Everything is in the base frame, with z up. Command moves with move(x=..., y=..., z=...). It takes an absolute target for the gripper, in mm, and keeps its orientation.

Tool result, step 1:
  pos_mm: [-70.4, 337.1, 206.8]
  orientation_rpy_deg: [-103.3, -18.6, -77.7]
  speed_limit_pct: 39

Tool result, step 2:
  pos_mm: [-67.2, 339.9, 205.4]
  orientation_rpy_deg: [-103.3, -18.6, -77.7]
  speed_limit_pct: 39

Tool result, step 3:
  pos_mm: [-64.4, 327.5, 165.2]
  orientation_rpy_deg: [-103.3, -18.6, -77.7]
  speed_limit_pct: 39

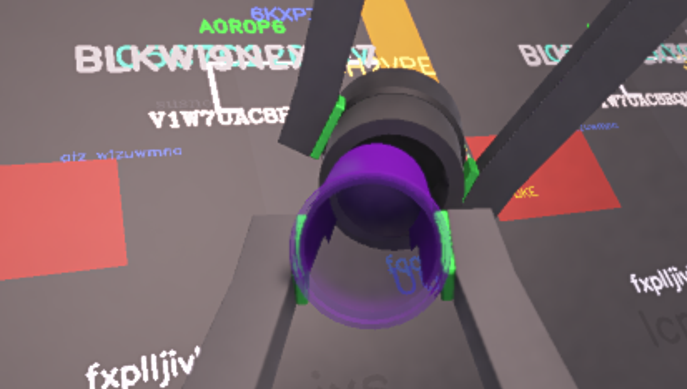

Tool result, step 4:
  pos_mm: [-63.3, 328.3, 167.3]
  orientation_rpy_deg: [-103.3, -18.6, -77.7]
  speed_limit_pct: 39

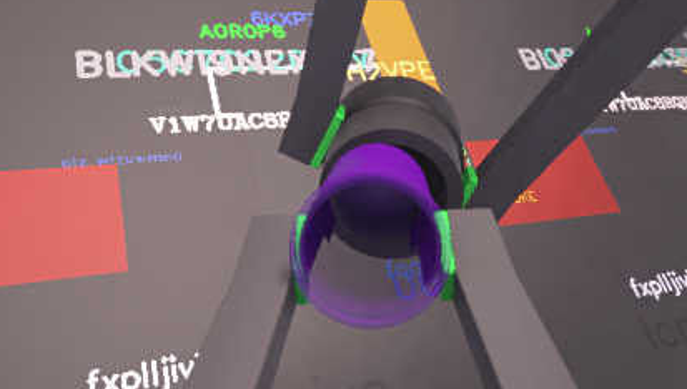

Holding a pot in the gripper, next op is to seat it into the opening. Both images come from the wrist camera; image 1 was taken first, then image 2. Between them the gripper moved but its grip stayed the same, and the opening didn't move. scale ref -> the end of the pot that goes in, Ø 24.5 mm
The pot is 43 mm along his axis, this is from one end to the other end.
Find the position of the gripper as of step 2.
[-67.2, 339.9, 205.4]
